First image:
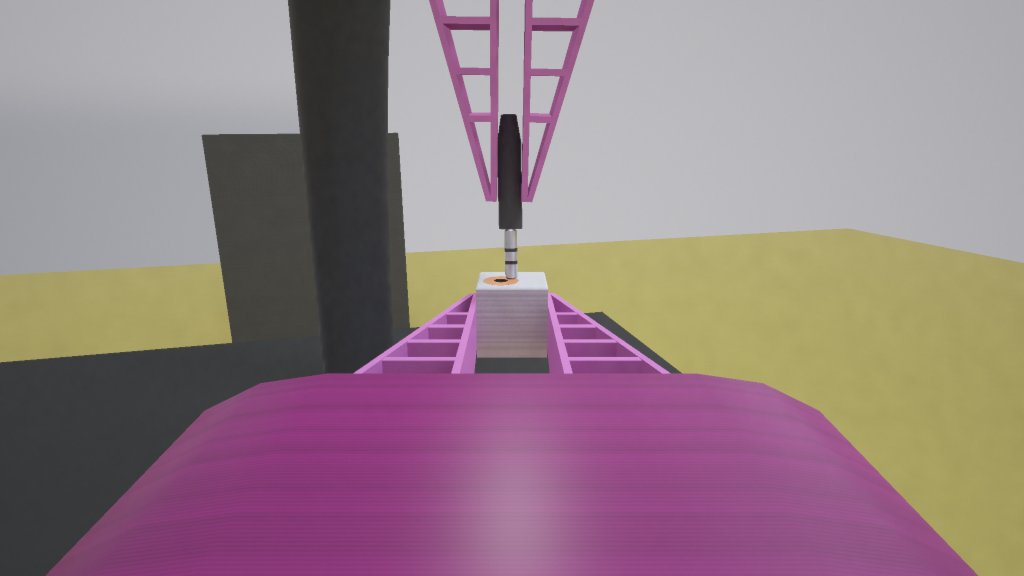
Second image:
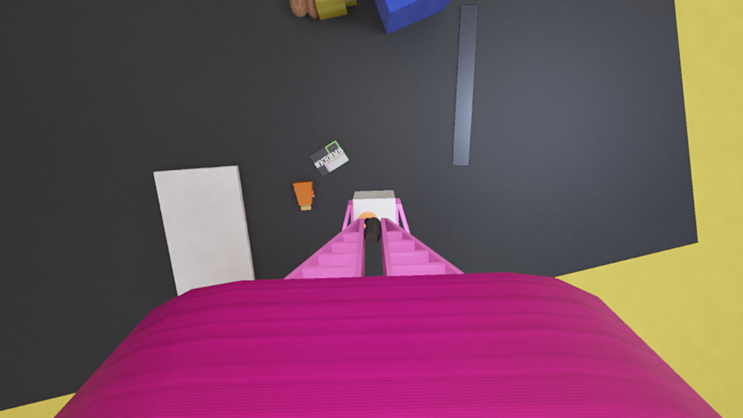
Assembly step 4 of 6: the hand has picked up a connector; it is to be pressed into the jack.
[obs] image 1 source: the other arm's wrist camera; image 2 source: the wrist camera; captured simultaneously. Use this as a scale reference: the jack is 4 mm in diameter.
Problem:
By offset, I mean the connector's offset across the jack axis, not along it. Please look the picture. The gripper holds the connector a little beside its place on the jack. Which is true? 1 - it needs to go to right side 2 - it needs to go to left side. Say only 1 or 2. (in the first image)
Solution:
2

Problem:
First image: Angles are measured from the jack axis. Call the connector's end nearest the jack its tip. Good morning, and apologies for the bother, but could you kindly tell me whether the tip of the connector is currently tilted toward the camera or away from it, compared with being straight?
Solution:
Toward

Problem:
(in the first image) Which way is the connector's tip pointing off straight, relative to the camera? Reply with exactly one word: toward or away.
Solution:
toward

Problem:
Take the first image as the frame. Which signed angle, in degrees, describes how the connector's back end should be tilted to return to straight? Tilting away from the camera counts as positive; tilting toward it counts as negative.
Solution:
-6°

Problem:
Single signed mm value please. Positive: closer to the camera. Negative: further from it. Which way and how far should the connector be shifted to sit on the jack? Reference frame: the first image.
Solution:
0.9
